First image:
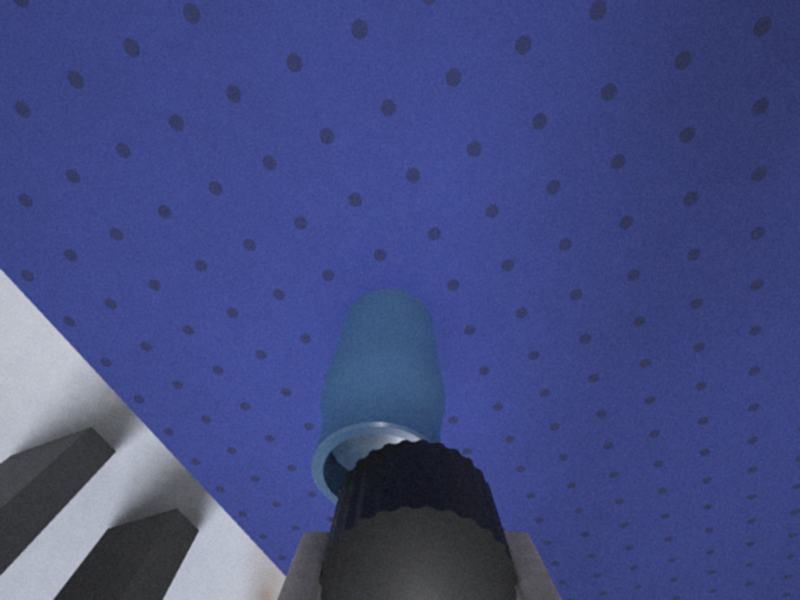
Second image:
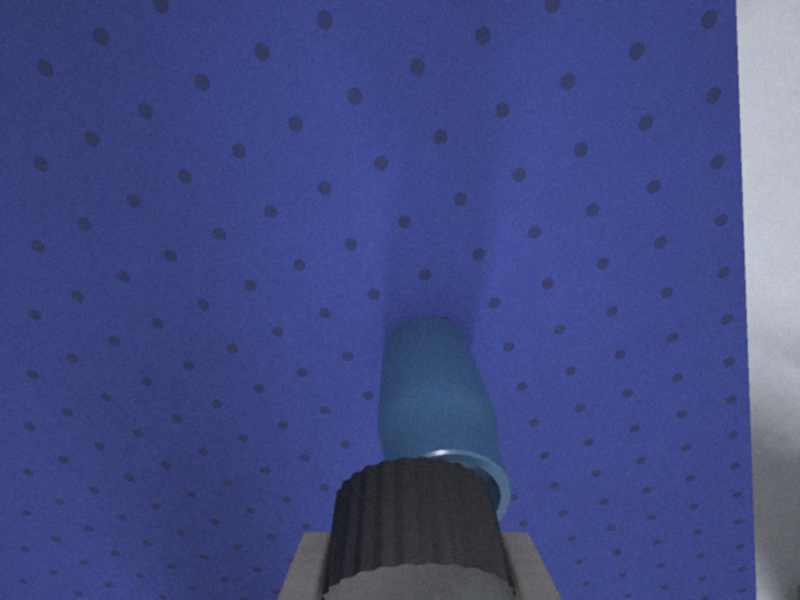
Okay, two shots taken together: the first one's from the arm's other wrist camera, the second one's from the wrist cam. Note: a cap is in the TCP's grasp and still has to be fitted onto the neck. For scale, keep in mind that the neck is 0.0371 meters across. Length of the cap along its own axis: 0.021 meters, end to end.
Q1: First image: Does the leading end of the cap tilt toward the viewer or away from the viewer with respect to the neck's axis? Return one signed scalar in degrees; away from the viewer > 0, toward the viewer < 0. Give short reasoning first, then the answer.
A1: Leading end at (415, 507)
20 mm back along its center line: (417, 583)
If it were straight, that would be at (418, 595)
The difference has a component of 10.3 px toward the viewer
At about 2.61 px/mm, that's 10.3 / 2.61 = 3.9 mm
Its rear end leans asin(3.9 / 20) = 11° that way, so its leading end points away from the viewer
Answer: 11
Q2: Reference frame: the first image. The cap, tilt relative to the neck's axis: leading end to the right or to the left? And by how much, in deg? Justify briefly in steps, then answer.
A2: Leading end at (415, 507)
20 mm back along its center line: (417, 583)
If it were straight, that would be at (418, 595)
The difference has a component of 1.2 px to the left
At about 4.63 px/mm, that's 1.2 / 4.63 = 0.3 mm
Its rear end leans asin(0.3 / 20) = 1° that way, so its leading end points to the right
Answer: right, 1 degree
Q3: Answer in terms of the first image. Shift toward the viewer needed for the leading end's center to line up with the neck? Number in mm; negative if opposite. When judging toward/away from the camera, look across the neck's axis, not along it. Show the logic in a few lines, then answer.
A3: The first image: leading end at (415, 507), neck at (377, 474)
The second image: leading end at (413, 502), neck at (448, 501)
Let g be the gap along the axis, d the offset away from the first image's camera, and s the offset to the right in the first image
s ≈ 10.4 mm
In the first image it looks 7.2 mm out along the axis: 0.78 g + 0.62 d - 0.04 s = 7.2
In the second image it looks -0.6 mm out along the axis: 0.79 g - 0.6 d - 0.11 s = -0.6
Solving: g = 5.1 mm, d = 5.8 mm
Answer: 5.8
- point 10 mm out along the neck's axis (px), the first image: (375, 509)
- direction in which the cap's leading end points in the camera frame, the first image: [0.02, -0.23, 0.97]
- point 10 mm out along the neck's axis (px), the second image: (453, 535)
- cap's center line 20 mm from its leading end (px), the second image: (418, 597)
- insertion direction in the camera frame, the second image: [-0.01, -0.37, 0.93]
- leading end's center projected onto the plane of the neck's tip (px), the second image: (412, 486)
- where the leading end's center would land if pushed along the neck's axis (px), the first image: (414, 490)
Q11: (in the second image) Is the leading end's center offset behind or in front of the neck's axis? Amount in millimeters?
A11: in front, 7.1 mm
